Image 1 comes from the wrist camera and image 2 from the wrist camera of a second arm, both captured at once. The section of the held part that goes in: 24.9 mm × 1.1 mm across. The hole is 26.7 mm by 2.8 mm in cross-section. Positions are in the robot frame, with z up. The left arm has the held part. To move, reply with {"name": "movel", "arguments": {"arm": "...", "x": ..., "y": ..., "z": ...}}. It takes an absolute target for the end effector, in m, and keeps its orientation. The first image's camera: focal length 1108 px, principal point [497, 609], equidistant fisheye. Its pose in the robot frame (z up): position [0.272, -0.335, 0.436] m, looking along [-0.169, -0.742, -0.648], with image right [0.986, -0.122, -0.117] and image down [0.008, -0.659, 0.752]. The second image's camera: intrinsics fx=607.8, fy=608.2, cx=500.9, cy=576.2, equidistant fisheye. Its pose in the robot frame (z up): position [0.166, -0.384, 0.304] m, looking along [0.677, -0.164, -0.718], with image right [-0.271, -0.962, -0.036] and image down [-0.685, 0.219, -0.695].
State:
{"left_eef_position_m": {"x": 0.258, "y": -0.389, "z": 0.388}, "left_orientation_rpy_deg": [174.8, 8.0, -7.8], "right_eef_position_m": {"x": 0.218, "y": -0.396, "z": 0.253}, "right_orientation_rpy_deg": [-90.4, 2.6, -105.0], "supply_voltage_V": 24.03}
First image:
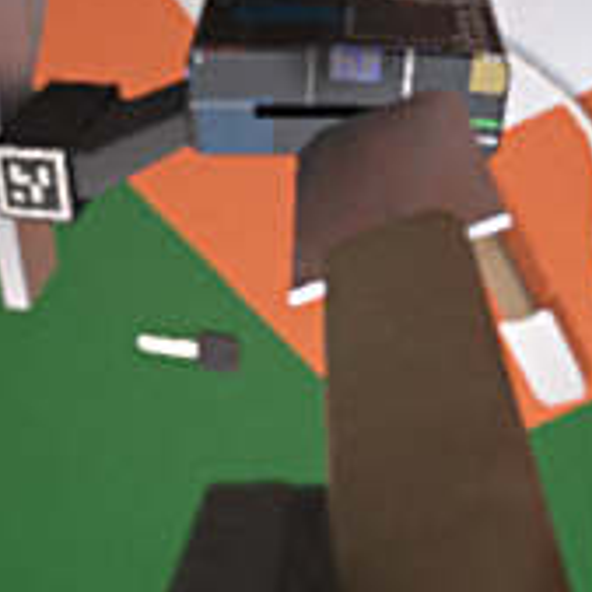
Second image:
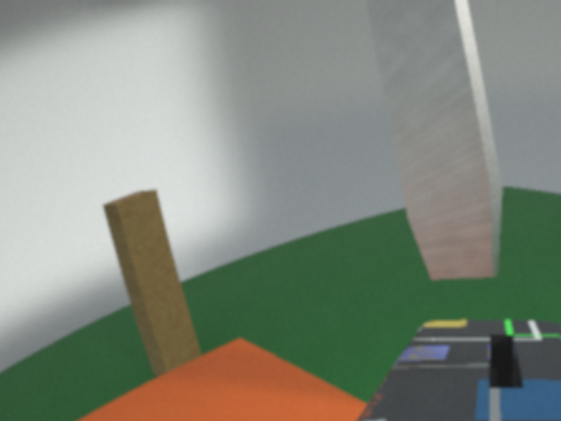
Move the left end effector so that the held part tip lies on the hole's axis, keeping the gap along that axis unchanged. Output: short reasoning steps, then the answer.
Now at {"x": 0.258, "y": -0.389, "z": 0.388}
Move by {"x": -0.006, "y": -0.003, "z": 0.001}
x: 0.258 - 0.006 = 0.252
y: -0.389 - 0.003 = -0.392
z: 0.388 + 0.001 = 0.389
Answer: {"name": "movel", "arguments": {"arm": "left", "x": 0.252, "y": -0.392, "z": 0.389}}
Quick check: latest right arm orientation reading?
[-90.4, 2.6, -105.0]
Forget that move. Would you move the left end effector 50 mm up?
{"name": "movel", "arguments": {"arm": "left", "x": 0.258, "y": -0.389, "z": 0.438}}
